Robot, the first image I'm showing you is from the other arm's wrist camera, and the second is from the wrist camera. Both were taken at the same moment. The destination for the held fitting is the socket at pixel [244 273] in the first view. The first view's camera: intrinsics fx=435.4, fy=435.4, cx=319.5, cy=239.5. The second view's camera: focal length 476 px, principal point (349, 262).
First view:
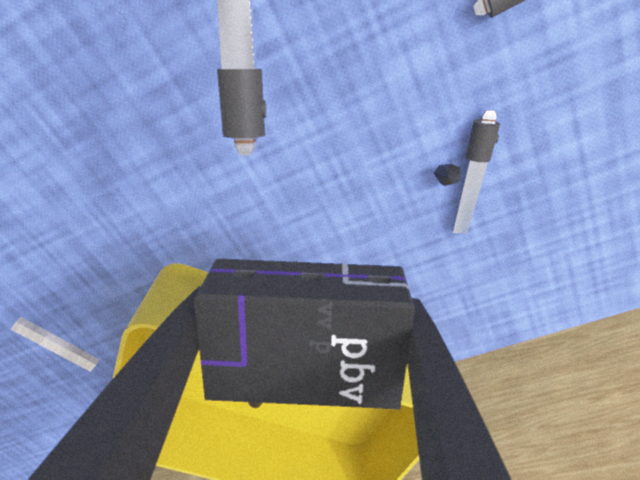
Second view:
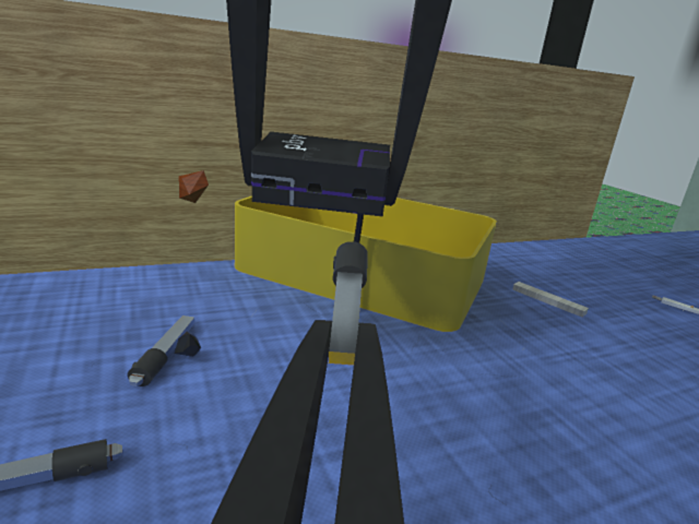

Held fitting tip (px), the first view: (245, 154)
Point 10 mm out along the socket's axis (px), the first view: (243, 245)
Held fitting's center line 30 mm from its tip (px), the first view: (238, 47)
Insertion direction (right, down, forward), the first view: [-0.03, 0.91, 0.42]
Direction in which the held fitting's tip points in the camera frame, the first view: [0.00, 0.92, 0.38]
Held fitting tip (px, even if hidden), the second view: (352, 247)
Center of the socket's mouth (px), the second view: (359, 193)
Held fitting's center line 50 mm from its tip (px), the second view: (345, 321)
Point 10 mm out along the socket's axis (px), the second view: (358, 200)
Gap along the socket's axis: 35.8 mm
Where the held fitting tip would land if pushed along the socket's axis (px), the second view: (358, 214)
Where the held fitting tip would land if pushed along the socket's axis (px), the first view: (249, 258)
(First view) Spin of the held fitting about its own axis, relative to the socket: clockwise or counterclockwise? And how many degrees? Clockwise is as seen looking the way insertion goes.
Counterclockwise, 1.6°
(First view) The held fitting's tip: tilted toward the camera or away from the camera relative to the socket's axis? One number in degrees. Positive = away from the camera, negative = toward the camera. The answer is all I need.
-2.5
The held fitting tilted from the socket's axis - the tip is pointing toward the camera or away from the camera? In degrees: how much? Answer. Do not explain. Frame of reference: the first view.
Toward, 2.5°
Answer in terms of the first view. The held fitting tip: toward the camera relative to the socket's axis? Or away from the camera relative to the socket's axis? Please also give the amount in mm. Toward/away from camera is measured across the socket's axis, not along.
Away, 10.4 mm
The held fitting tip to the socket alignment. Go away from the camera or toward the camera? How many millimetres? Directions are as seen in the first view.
Toward, 10.4 mm
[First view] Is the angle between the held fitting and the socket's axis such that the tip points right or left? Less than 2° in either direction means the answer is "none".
none
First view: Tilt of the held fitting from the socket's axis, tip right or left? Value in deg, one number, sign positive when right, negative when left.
1.5
